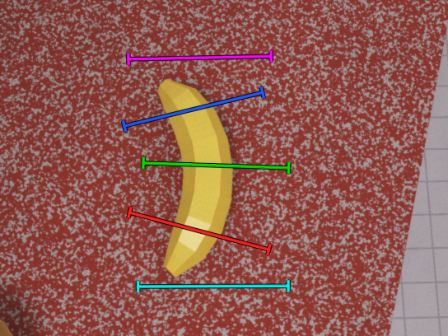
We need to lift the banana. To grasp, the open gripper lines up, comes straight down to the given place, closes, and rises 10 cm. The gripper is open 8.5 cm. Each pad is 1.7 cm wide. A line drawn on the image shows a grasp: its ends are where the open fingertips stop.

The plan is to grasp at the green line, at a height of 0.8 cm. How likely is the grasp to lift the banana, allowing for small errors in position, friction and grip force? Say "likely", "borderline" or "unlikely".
likely
